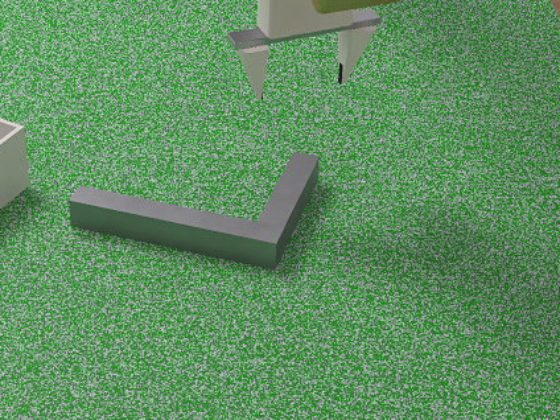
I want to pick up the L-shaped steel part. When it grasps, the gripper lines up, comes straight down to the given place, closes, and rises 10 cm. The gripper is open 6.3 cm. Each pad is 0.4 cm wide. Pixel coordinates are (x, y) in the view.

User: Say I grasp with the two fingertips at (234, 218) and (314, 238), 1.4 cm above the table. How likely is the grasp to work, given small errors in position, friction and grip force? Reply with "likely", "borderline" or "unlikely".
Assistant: borderline
